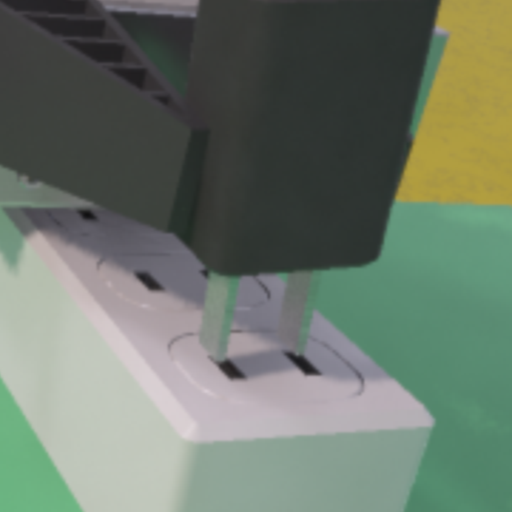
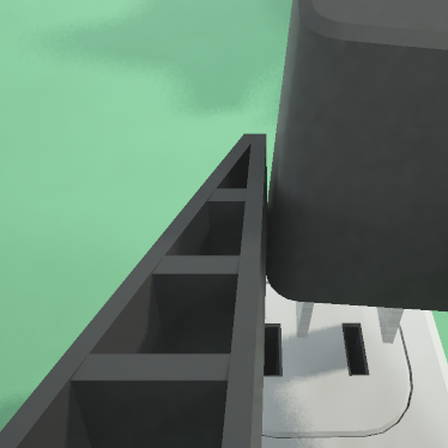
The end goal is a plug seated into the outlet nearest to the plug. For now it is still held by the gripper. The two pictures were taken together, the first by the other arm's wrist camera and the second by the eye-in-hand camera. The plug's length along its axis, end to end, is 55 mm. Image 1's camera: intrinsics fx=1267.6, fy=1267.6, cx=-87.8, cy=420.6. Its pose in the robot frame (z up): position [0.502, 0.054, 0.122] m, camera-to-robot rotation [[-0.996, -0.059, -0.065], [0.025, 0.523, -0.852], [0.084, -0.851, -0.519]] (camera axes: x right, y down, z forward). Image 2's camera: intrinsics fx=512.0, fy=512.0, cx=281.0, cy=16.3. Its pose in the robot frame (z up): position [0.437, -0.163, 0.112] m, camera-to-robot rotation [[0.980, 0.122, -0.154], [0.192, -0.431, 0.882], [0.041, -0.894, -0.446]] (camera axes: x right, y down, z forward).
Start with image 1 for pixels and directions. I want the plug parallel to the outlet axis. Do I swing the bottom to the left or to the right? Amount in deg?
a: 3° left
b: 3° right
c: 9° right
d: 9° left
a

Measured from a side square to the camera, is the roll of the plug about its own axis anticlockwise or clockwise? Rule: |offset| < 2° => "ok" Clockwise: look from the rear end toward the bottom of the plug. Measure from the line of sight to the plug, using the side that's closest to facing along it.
Anticlockwise

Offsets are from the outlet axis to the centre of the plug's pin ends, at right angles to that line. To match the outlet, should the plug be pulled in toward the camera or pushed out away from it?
Pushed out

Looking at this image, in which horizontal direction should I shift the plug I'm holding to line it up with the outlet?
To the right.

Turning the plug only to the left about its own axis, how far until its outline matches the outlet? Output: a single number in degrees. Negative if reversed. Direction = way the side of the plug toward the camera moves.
-2

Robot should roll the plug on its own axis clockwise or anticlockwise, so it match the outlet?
anticlockwise

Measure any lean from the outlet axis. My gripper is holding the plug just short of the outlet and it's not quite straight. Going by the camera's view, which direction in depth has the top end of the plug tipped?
Toward the camera

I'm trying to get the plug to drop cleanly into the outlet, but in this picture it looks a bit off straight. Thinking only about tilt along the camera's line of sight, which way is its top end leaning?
Toward the camera
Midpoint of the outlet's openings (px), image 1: (264, 365)
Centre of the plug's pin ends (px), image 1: (250, 349)
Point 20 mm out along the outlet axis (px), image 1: (296, 244)
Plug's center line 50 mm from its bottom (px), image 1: (314, 9)
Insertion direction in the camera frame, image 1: [-0.08, 0.85, 0.52]
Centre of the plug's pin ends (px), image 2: (342, 321)
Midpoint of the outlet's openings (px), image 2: (313, 348)
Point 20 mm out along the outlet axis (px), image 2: (323, 258)
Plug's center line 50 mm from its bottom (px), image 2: (414, 32)
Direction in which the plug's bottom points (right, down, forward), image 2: [-0.10, 0.89, 0.44]
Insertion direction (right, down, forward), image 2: [-0.04, 0.89, 0.45]
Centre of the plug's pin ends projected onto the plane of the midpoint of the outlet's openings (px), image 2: (339, 336)
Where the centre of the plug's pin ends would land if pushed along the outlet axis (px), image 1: (245, 372)

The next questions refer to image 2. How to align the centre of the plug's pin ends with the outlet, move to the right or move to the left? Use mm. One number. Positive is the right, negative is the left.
-3.7

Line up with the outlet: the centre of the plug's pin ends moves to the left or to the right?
Left
